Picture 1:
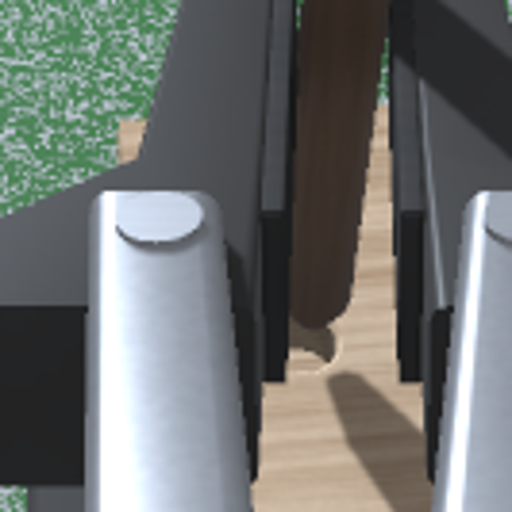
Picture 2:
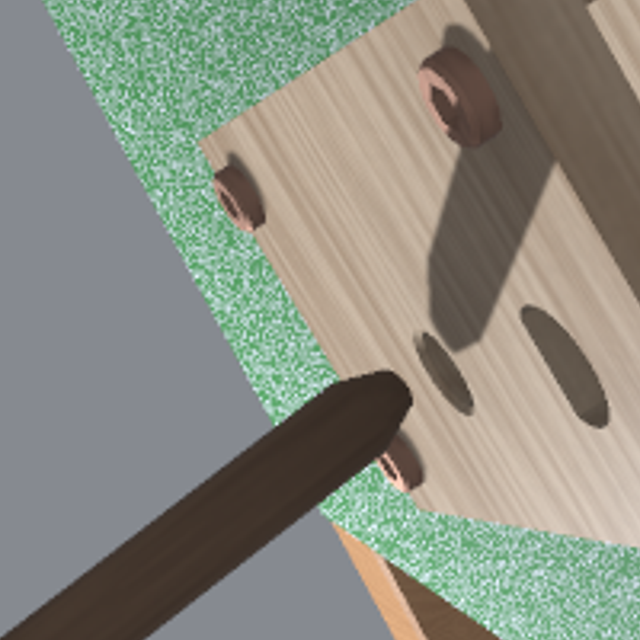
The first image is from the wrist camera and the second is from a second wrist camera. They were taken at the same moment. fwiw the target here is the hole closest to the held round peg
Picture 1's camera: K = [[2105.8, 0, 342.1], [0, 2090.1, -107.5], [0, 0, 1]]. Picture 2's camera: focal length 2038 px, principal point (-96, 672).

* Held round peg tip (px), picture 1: (312, 313)
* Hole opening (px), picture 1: (300, 340)
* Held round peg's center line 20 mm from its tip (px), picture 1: (326, 185)
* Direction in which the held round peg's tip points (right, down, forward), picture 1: [-0.06, 0.64, 0.76]
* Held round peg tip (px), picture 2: (396, 388)
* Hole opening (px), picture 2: (443, 372)
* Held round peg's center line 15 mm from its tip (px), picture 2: (232, 515)
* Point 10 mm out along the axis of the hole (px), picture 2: (321, 451)
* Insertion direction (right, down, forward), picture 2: [0.84, -0.54, -0.03]
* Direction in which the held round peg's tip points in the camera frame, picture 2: [0.78, -0.60, 0.16]
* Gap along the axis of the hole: 3 mm
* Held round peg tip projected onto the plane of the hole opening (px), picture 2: (436, 362)
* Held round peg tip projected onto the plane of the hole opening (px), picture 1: (310, 338)
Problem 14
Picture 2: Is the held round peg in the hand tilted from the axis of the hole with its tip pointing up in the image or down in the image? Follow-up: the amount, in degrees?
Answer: 5° up
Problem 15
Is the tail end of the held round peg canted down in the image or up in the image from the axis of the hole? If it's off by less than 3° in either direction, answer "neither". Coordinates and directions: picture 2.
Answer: Down
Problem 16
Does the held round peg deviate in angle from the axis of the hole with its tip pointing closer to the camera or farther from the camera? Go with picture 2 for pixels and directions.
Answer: Farther
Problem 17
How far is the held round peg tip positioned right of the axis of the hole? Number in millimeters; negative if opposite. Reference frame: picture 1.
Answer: +1
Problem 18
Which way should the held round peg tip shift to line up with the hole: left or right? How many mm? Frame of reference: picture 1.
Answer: 1 mm left
